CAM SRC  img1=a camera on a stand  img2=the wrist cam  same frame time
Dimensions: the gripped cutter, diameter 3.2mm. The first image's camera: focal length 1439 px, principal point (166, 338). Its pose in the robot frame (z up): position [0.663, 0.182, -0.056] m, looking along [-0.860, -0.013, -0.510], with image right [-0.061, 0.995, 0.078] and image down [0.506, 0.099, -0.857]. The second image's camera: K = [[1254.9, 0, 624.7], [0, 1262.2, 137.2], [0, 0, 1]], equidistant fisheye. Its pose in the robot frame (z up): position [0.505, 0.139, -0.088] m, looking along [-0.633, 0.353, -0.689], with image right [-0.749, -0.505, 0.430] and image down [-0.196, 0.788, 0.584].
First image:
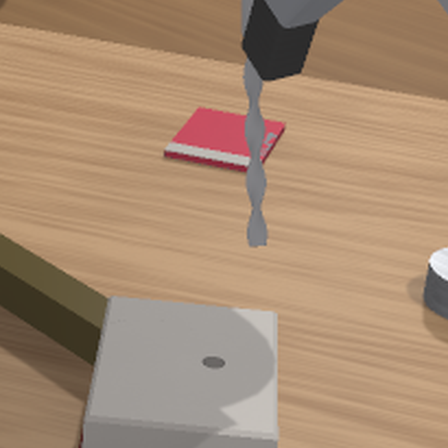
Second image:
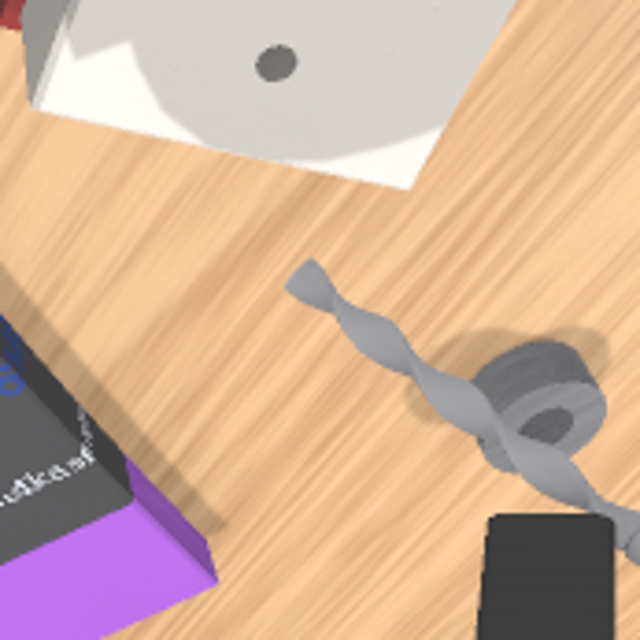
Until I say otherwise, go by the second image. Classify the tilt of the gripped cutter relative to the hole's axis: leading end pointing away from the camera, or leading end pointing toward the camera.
toward
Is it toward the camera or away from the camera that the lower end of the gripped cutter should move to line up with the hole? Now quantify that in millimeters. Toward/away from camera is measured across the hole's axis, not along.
toward, 2.4 mm
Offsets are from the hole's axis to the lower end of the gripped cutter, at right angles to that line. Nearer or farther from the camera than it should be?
farther
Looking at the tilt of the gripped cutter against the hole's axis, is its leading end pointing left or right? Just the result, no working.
left
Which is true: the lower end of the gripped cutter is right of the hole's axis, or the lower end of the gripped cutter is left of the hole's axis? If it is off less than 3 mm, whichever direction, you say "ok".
left
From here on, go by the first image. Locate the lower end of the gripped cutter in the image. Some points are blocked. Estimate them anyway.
(257, 246)
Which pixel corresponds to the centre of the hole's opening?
(213, 362)
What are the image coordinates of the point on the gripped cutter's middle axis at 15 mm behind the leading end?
(255, 149)
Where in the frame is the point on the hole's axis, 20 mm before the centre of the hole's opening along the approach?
(225, 254)
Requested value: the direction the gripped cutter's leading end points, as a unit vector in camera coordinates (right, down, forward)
[0.03, 1.00, 0.04]
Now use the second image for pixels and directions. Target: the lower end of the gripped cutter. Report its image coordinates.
(298, 274)
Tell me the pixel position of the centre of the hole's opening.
(276, 63)
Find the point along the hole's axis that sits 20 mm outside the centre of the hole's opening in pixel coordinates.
(334, 206)
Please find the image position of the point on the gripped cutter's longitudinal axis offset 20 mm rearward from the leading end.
(497, 431)
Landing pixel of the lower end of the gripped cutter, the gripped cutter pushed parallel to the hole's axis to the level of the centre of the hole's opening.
(237, 102)
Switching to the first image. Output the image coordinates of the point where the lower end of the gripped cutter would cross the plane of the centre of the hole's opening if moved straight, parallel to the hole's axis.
(241, 371)
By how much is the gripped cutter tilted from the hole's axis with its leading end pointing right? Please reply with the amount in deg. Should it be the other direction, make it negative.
+8
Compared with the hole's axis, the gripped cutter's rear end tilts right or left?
left
